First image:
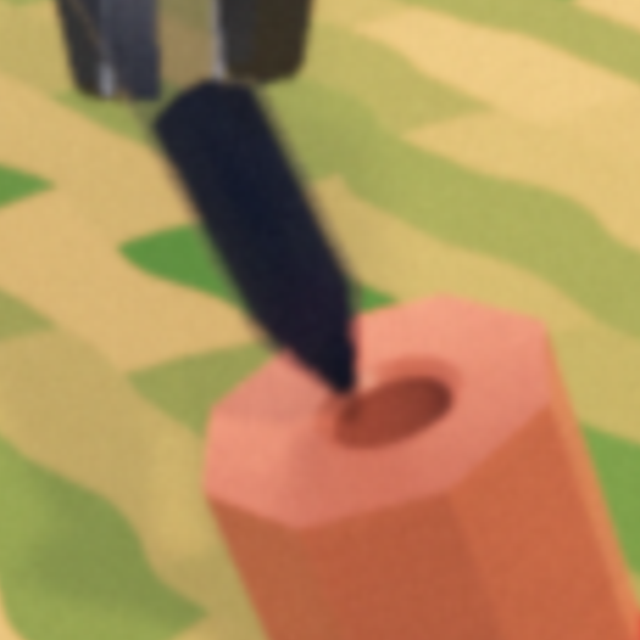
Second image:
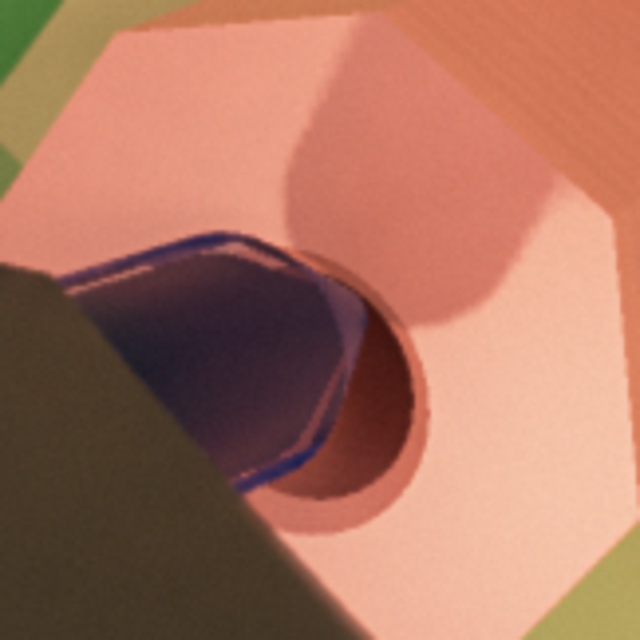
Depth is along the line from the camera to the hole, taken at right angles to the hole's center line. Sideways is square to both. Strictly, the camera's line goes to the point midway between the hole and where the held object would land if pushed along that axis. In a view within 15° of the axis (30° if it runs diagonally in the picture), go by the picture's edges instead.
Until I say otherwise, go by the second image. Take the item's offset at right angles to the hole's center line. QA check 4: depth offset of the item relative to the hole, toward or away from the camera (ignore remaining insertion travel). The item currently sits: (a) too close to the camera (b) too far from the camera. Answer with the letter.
a

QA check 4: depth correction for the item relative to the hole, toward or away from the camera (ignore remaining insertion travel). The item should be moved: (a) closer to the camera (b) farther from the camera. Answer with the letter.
b

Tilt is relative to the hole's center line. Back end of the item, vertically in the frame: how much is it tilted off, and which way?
6°, up

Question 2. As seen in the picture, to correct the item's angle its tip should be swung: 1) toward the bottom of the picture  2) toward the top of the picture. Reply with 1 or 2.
2

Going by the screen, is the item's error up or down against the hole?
The error is up on the screen.
